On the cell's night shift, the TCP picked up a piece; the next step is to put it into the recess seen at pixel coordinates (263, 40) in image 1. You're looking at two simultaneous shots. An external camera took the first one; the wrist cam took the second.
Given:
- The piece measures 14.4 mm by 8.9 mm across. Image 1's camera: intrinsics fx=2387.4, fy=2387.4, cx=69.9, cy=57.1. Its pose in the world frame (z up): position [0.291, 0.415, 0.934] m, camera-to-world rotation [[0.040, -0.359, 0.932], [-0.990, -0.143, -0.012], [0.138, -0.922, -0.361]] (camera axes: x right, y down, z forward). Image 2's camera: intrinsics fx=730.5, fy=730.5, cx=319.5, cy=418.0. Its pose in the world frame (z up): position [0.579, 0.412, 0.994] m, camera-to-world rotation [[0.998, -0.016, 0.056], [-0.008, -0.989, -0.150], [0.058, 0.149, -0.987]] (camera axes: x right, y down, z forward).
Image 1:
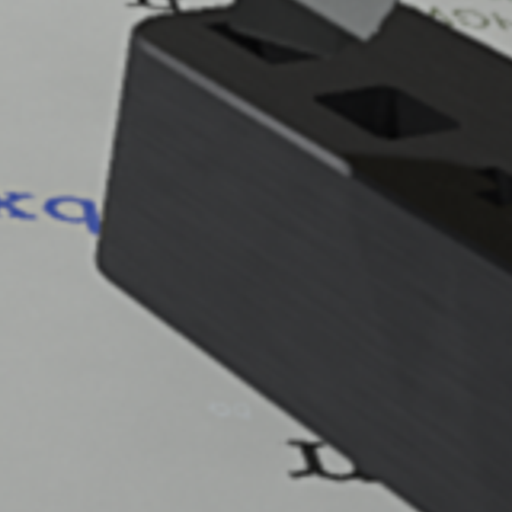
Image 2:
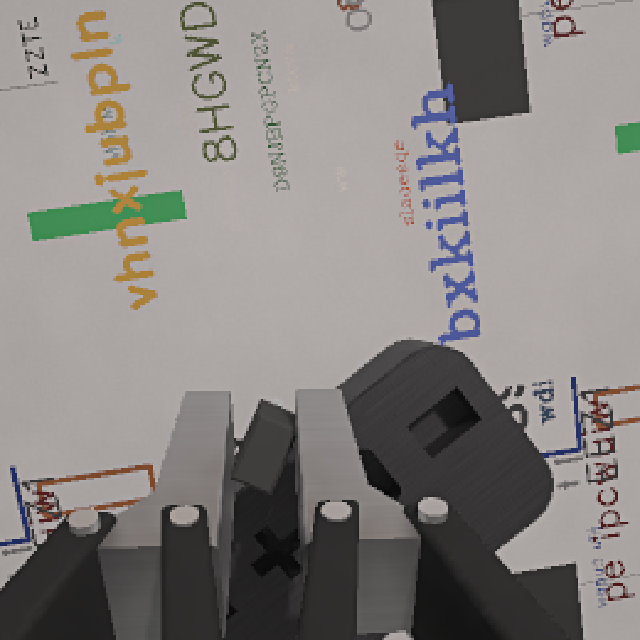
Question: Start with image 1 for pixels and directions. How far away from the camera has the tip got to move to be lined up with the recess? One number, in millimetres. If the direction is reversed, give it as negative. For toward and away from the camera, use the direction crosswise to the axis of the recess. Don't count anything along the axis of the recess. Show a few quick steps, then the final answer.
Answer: Image 1: tip at (292, 36), recess at (263, 40)
Image 2: tip at (266, 434), recess at (444, 423)
Let g be the gap along the axis, d the offset away from image 1's camera, and s the offset to the right in image 1
s ≈ 3.7 mm
In image 1 it looks 1.1 mm out along the axis: 0.94 g + 0.34 d = 1.1
In image 2 it looks -31.1 mm out along the axis: 0.27 g + 0.84 d + 0.47 s = -31.1
Solving: g = 17.3 mm, d = -44.7 mm
So: +44.7
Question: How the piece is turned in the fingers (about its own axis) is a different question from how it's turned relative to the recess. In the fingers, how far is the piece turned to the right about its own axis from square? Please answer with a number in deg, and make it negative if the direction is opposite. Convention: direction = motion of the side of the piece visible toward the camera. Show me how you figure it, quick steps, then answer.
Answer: Across its tip, its midline runs from (246, 22) to (339, 50)
Square in the fingers, that would run from (242, 29) to (342, 43)
So it's rolled about 25° to the left
So: -25
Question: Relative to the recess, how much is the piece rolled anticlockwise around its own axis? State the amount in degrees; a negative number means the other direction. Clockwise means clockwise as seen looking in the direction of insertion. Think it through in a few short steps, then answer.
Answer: Across its tip, its midline runs from (246, 22) to (339, 50)
Matched to the recess, that would run from (260, 18) to (325, 55)
So it's rolled about 27° anticlockwise
So: +27
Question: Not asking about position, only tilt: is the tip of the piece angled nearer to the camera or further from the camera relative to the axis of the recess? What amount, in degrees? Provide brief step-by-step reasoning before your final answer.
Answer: If it were straight, the piece would be seen about 70° from end-on
It's seen about 70° from end-on
Its rear end leans 70 - 70 = 0°
So: 0°
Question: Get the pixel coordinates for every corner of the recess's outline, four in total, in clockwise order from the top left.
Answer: (201, 24), (256, 17), (327, 57), (271, 65)
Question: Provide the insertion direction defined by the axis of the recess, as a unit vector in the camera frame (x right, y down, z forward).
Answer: [-0.14, 0.92, 0.36]
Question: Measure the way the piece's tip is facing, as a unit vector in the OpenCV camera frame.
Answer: [-0.14, 0.92, 0.36]
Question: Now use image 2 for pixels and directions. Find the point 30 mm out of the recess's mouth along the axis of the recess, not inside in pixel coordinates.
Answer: (476, 444)
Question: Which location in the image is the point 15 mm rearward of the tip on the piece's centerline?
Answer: (265, 447)
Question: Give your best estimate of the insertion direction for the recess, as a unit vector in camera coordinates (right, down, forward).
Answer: [-0.06, -0.15, 0.99]
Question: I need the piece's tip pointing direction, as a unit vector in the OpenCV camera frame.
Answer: [-0.06, -0.15, 0.99]
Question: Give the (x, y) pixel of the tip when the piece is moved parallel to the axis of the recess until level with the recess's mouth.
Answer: (267, 422)
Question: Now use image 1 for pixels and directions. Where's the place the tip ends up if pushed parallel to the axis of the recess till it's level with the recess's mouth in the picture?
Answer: (269, 161)
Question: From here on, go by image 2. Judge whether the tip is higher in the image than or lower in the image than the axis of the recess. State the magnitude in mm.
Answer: 0.5 mm higher
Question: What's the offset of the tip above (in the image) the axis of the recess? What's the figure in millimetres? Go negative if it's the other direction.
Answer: +0.5
